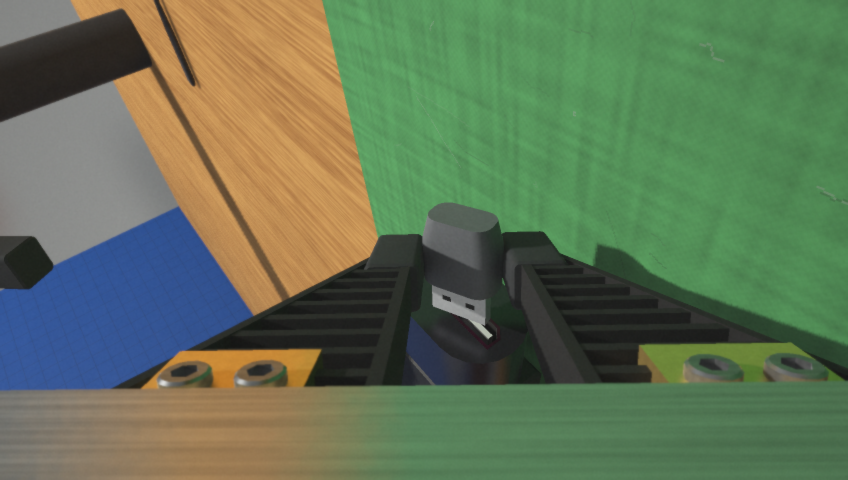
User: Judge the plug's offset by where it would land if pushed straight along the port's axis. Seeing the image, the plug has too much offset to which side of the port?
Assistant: The left
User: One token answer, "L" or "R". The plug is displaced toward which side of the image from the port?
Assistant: L
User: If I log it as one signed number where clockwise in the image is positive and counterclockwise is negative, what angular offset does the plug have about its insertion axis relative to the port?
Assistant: -21°
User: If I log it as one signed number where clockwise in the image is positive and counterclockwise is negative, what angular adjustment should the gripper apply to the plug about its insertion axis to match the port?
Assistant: 21°
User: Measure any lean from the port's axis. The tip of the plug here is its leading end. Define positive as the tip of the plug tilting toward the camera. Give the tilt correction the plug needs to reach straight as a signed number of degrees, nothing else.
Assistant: -14
